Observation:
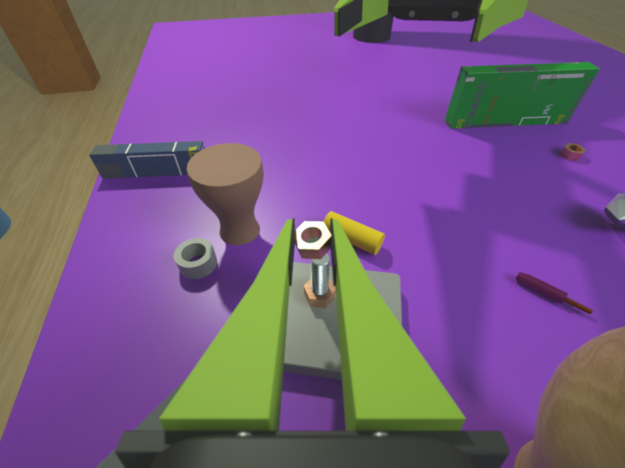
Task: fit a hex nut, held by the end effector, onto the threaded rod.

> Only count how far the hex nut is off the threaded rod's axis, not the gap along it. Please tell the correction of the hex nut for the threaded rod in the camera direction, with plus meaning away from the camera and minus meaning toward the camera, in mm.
+2.5 mm
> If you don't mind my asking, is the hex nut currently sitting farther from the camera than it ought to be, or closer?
closer
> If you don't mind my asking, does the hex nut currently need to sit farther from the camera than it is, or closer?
farther
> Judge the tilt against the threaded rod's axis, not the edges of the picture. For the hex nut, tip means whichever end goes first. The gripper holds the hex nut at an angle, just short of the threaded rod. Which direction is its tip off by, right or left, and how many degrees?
Right, 8.1 degrees
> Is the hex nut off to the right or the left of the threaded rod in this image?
The left
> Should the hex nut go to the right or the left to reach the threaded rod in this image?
The right
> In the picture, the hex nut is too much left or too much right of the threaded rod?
Too much left
